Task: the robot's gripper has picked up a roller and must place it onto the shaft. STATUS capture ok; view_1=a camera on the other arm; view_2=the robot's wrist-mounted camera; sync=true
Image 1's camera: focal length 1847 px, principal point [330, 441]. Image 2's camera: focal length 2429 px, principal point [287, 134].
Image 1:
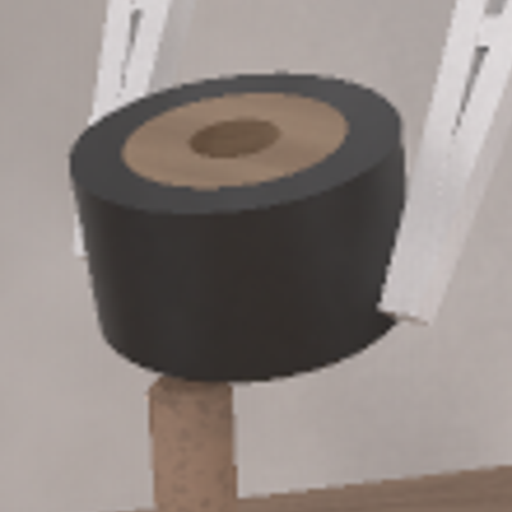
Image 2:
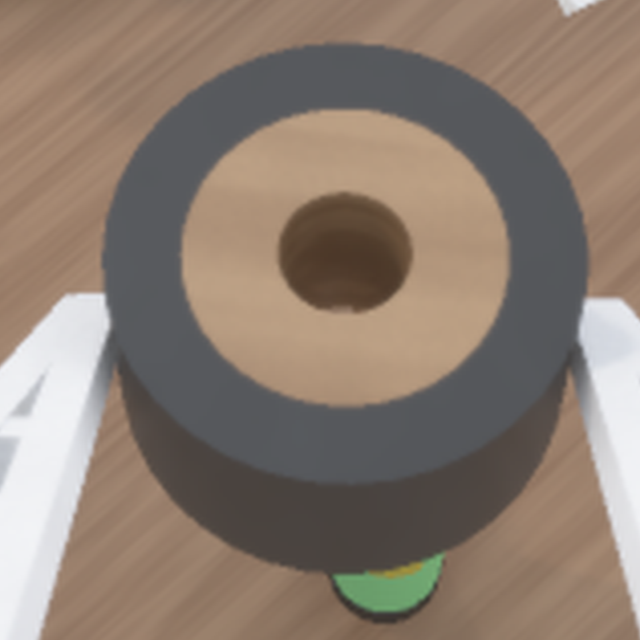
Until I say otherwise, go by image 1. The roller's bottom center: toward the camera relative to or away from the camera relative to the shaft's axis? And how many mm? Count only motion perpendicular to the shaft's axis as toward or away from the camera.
away, 2 mm

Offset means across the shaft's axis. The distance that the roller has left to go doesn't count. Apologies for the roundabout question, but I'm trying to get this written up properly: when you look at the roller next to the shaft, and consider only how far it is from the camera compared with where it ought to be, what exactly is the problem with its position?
It's too far from the camera

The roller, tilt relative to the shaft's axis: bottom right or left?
right

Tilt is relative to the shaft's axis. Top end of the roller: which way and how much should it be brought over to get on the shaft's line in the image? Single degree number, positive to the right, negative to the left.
5.1°

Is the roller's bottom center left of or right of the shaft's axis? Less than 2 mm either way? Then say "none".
right

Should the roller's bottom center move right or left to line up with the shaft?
left

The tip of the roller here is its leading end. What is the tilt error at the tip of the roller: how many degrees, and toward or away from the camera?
7.2° away from the camera

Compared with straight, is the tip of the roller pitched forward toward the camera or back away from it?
The tip is pitched back away from the camera.
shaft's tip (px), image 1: [189, 381]
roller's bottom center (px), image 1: [257, 304]
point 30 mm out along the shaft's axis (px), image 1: [173, 99]
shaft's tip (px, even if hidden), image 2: [409, 318]
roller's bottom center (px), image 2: [342, 364]
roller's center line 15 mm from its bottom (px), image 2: [344, 276]
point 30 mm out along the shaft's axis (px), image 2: [422, 194]
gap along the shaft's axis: 7 mm
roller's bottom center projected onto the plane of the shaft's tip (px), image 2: [342, 389]
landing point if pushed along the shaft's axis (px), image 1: [260, 371]

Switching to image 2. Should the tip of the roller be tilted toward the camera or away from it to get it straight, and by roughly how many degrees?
Away from the camera, 8.8°

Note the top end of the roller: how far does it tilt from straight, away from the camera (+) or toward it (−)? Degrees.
8.8°

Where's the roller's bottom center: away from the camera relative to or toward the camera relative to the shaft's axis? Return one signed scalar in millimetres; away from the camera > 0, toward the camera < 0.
-6

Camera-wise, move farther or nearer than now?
Farther
